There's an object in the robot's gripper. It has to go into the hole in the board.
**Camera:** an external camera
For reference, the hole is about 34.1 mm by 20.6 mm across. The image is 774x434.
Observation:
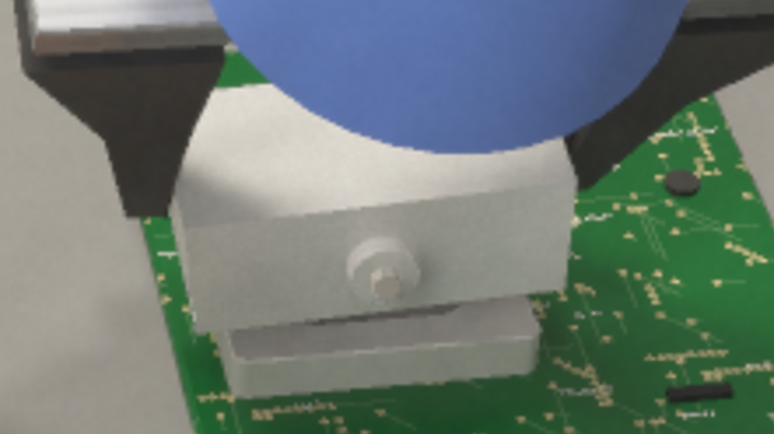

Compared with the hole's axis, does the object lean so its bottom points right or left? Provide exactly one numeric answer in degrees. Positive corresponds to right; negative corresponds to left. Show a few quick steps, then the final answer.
Bottom at (363, 278)
20 mm back along its center line: (362, 178)
If it were straight, that would be at (371, 176)
The difference has a component of 8.9 px left
At about 6.68 px/mm, that's 8.9 / 6.68 = 1.3 mm
Its rear end leans asin(1.3 / 20) = 4° that way, so its bottom points right
So: 4
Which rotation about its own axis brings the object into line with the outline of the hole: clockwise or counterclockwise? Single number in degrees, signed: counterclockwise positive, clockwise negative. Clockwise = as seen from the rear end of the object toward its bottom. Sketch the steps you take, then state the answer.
Across its bottom, its midline runs from (272, 289) to (454, 267)
Matched to the hole, that would run from (272, 291) to (453, 266)
So it's rolled about 1° clockwise
So: 1
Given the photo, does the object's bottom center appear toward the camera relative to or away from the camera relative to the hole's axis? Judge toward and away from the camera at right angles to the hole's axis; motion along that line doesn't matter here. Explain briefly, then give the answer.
Bottom at (363, 278), hole at (367, 277)
Gap along the axis ≈ 2.9 mm
Pushed straight in, it lands at (362, 293)
Its miss has a component of 16.6 px toward the camera
Scale that way ≈ 4.13 px/mm
Offset = 16.6 / 4.13 = 4.0 mm
So: Toward
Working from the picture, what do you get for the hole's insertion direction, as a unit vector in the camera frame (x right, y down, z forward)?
[-0.01, 0.77, 0.64]
